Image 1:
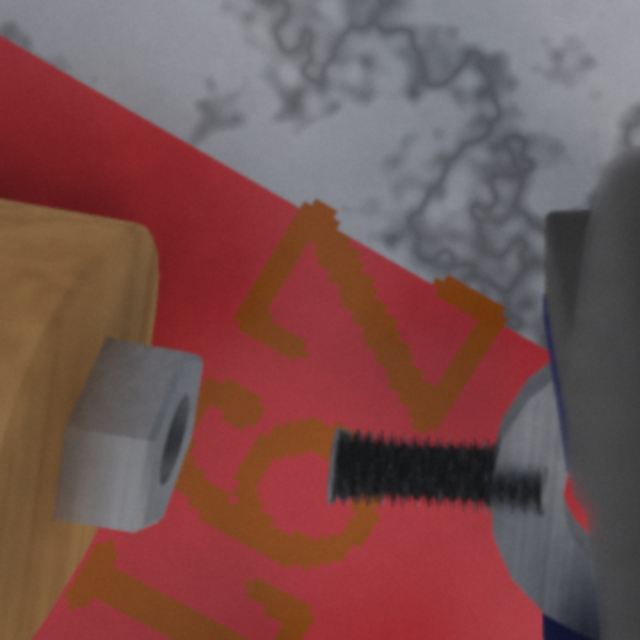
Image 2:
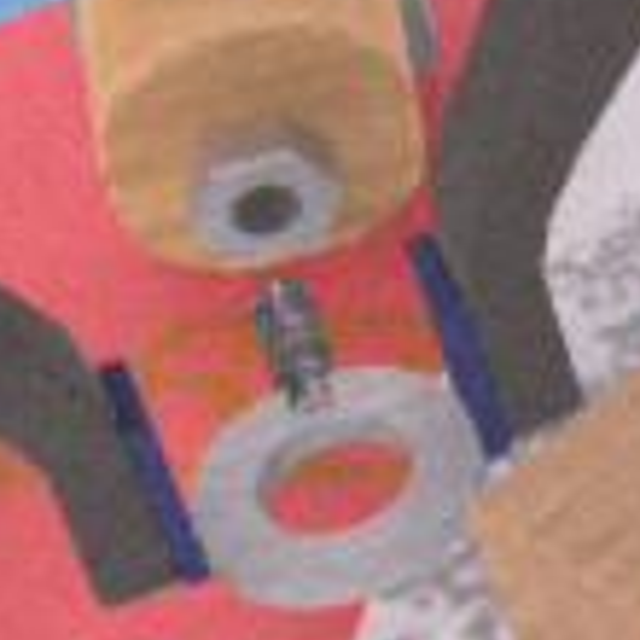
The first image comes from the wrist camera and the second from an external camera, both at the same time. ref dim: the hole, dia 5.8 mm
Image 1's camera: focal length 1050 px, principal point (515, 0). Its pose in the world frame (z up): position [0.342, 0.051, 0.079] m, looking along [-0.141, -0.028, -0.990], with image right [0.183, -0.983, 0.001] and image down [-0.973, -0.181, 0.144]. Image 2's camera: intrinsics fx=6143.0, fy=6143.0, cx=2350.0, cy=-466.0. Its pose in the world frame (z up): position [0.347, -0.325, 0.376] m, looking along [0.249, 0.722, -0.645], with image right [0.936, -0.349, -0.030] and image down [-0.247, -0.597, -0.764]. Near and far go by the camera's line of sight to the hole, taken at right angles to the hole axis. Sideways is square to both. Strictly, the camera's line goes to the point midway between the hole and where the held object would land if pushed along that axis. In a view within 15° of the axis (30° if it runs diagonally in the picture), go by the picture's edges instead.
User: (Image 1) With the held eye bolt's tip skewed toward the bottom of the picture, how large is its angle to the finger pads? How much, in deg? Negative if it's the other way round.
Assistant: -5
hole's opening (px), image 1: (175, 439)
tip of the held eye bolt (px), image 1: (332, 464)
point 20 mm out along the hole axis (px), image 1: (465, 488)
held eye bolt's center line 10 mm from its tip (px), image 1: (478, 474)
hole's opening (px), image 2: (265, 210)
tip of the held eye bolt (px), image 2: (280, 300)
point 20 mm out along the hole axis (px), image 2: (291, 380)
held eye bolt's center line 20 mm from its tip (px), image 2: (333, 471)
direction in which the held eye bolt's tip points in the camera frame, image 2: [-0.44, -0.59, 0.68]
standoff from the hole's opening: 10.8 mm
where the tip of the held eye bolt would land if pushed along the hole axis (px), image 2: (266, 210)
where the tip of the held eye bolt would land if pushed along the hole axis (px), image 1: (175, 438)
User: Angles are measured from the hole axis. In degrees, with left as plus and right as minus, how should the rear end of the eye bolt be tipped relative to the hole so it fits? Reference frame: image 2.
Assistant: +6°
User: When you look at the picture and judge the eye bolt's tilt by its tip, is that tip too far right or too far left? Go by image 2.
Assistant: The tip is too far left.
